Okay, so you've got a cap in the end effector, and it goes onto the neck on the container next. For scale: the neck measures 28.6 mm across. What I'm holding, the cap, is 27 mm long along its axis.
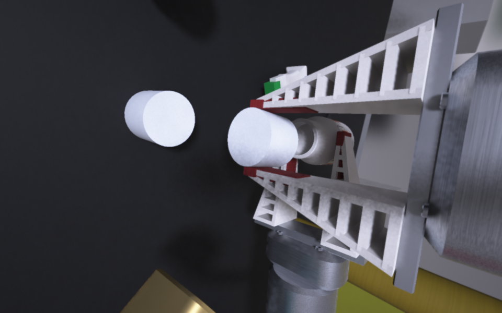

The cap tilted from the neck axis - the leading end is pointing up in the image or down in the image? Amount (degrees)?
down, 3 degrees

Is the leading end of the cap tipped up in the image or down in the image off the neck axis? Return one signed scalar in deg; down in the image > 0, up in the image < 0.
+3

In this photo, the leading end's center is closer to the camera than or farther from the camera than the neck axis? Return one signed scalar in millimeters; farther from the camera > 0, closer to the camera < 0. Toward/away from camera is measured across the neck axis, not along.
+4.4

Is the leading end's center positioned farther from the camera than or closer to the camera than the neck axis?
farther

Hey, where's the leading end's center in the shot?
(275, 141)

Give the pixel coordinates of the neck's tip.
(298, 138)

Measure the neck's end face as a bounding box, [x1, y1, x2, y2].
[282, 119, 317, 157]

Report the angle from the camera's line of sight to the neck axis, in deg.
31 degrees

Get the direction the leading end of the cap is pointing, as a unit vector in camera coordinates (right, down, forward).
[0.67, 0.05, 0.74]

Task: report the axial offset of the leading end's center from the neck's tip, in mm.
20.3 mm

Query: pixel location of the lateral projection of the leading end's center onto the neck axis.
(282, 136)

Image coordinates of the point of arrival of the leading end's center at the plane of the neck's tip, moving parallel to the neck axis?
(292, 143)

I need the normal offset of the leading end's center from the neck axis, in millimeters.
6.0 mm
